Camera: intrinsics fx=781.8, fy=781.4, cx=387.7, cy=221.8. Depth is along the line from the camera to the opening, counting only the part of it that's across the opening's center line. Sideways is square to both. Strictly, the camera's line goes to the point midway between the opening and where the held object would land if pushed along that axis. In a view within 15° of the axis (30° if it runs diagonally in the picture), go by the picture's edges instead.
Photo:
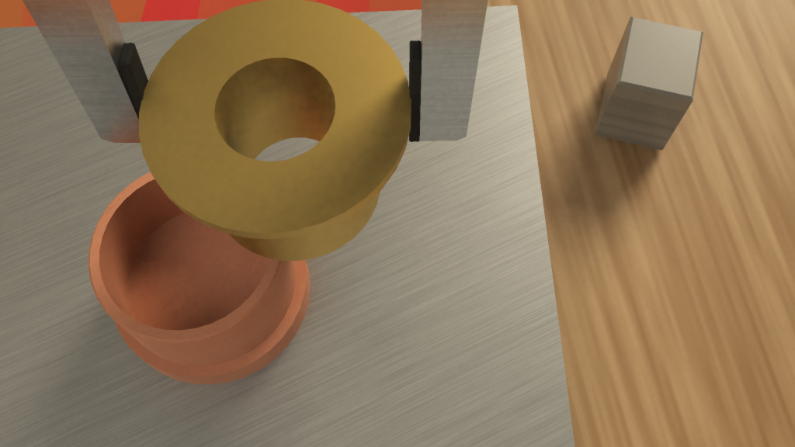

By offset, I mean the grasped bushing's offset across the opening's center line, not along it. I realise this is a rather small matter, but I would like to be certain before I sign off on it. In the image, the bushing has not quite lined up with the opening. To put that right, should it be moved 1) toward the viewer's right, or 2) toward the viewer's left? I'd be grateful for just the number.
2
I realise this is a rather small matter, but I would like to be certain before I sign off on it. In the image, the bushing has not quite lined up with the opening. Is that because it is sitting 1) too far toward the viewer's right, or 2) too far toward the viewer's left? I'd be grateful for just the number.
1
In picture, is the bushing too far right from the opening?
Yes
